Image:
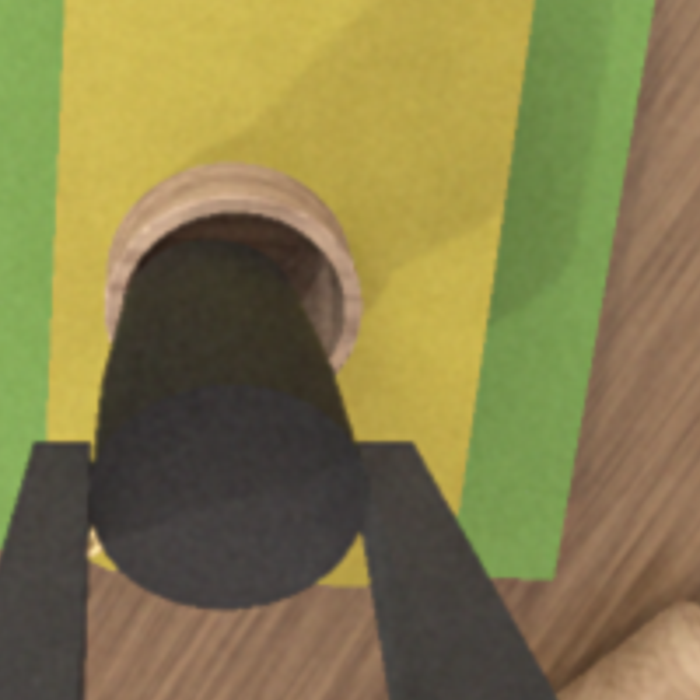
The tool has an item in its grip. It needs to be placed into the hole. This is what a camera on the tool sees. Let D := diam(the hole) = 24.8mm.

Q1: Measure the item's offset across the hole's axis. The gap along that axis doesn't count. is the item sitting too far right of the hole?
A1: no
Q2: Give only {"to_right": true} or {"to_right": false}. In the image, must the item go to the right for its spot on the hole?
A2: {"to_right": true}
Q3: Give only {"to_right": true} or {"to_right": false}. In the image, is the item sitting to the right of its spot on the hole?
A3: {"to_right": false}
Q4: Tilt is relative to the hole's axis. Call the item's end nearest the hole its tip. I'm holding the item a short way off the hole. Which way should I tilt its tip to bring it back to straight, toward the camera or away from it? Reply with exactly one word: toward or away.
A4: away
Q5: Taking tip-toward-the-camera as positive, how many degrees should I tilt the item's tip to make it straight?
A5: -4 degrees
